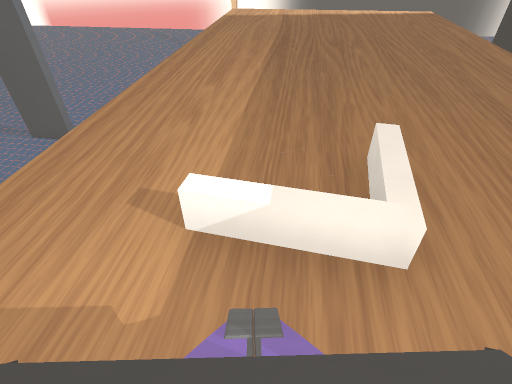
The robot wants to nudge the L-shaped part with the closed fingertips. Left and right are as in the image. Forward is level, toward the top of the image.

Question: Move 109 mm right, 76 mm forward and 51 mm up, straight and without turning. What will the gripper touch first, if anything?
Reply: Nothing

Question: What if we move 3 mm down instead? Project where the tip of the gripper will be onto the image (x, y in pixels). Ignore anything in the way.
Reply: (253, 320)

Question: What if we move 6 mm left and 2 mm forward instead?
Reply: (238, 312)
